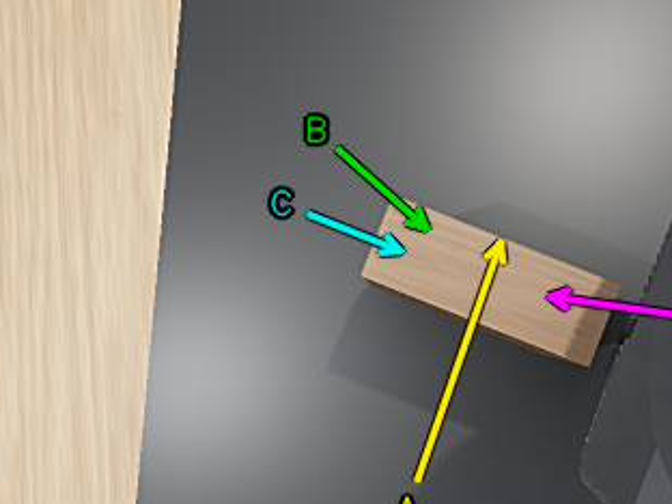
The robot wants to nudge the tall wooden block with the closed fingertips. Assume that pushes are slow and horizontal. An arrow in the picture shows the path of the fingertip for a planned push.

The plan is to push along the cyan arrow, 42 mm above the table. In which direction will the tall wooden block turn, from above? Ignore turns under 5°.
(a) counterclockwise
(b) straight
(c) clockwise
b
